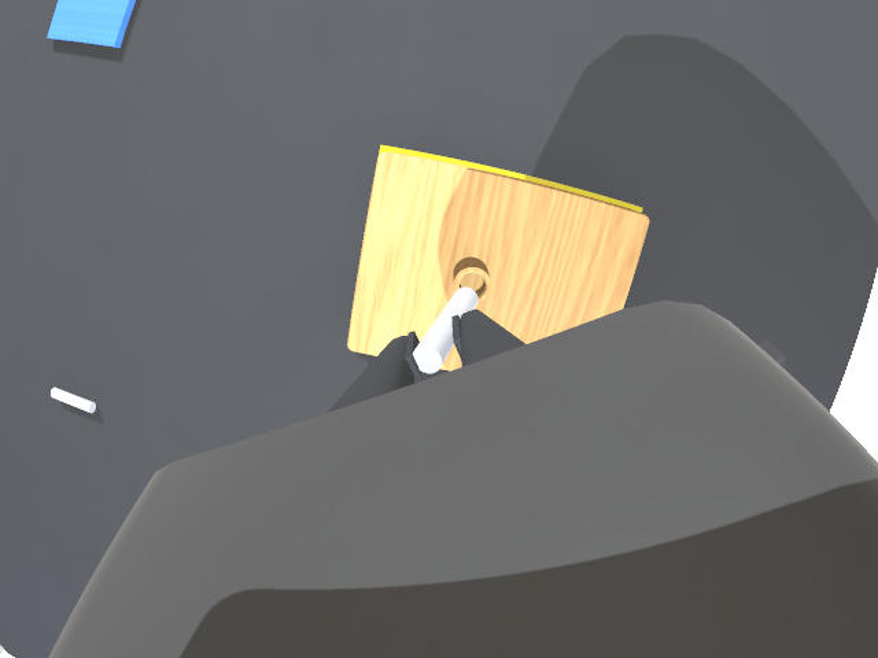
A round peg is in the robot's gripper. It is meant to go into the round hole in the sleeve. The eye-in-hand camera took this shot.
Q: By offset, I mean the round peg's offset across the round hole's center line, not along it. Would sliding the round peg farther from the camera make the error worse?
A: No
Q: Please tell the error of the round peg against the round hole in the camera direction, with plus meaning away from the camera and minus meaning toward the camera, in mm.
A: -5.6 mm
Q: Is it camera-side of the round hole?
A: Yes.
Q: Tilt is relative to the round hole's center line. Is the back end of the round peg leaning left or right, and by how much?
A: Left, 16°
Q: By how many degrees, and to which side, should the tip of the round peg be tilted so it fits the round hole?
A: 16° to the left
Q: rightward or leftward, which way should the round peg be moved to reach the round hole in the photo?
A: rightward
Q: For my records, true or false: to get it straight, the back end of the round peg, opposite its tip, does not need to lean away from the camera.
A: True
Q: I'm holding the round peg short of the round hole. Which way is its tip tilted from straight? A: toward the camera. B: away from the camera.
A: A
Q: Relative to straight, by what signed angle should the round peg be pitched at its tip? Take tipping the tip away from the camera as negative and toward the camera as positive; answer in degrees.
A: -4°
